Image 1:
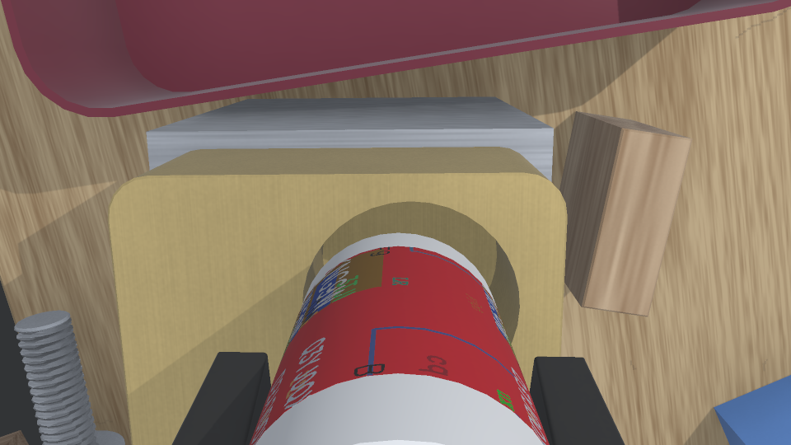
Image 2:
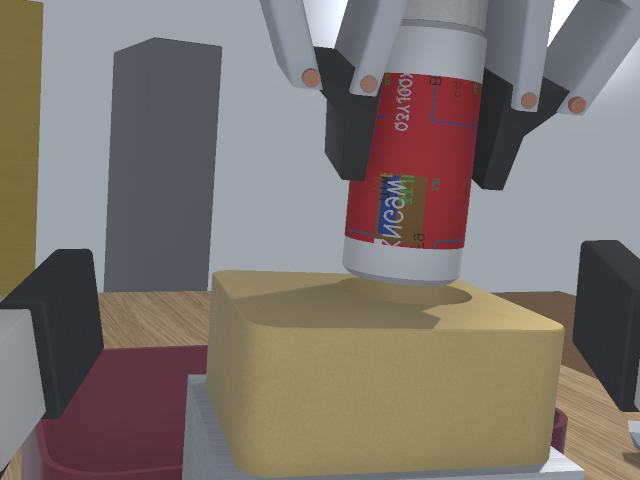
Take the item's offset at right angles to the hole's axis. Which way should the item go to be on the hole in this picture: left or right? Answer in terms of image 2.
right
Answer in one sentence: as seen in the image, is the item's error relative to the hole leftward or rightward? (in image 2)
Its error is leftward.
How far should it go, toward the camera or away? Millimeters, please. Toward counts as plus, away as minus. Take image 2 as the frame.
-2.2 mm
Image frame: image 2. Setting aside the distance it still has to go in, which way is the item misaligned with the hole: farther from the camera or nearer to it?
Nearer
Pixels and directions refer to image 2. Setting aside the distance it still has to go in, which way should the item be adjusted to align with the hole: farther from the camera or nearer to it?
Farther
